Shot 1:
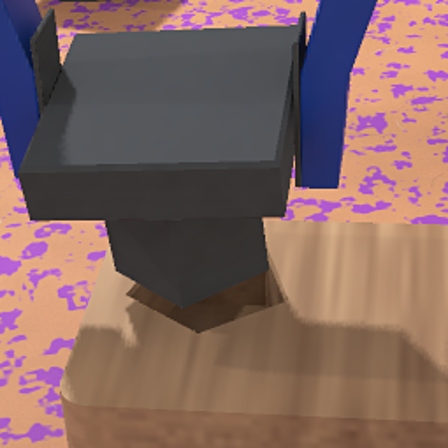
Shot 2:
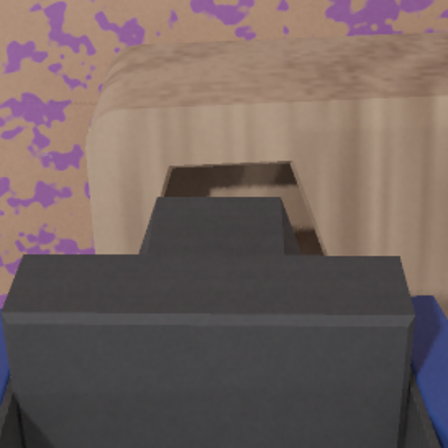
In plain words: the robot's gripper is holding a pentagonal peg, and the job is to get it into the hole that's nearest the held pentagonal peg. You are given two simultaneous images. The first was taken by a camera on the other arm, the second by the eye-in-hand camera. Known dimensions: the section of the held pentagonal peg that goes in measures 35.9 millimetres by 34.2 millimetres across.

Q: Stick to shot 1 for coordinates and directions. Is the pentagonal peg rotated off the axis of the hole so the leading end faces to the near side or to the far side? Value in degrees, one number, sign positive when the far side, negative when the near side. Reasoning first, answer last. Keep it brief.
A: Leading end at (195,254)
30 mm back along its center line: (176,147)
If it were straight, that would be at (187,139)
The difference has a component of 6.6 px to the near side
At about 2.2 px/mm, that's 6.6 / 2.2 = 3.0 mm
Its back end leans asin(3.0 / 30) = 6° that way, so its leading end points to the far side
=> +6
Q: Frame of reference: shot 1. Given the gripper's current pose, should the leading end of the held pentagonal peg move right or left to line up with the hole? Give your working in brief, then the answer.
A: Leading end at (195,254), hole at (210,282)
Gap along the axis ≈ 8.3 mm
Pushed straight in, it lands at (197,283)
Its miss has a component of 12.6 px left
Scale that way ≈ 4.24 px/mm
Offset = 12.6 / 4.24 = 3.0 mm
=> right
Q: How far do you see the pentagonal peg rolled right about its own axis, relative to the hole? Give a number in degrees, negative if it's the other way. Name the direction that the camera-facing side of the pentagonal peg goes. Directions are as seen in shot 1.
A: -1
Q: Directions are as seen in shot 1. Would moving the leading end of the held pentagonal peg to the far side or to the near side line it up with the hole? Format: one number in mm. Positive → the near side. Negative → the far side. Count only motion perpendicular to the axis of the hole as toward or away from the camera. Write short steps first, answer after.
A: Shot 1: leading end at (195,254), hole at (210,282)
Shot 2: leading end at (220,265), hole at (233,239)
Let g be the gap along the axis, d the offset away from shot 1's camera, and s the offset to the right in shot 1
s ≈ -3.0 mm
In shot 1 it looks 6.7 mm out along the axis: 0.82 g + 0.57 d = 6.7
In shot 2 it looks 4.7 mm out along the axis: 0.5 g - 0.86 d - 0.11 s = 4.7
Solving: g = 8.3 mm, d = -0.2 mm
=> -0.2
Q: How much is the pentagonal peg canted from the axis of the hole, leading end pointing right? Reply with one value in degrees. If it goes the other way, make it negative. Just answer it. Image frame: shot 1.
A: +5
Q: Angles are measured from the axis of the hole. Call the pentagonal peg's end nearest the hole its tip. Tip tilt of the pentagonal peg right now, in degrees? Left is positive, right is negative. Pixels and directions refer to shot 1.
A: -5°
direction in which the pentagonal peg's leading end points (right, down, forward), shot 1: [0.13, 0.75, 0.65]
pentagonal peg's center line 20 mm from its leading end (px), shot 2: (216,343)
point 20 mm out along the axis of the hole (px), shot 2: (238,298)
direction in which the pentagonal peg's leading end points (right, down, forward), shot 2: [0.03, -0.41, 0.91]
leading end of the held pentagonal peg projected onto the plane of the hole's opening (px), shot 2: (219,243)
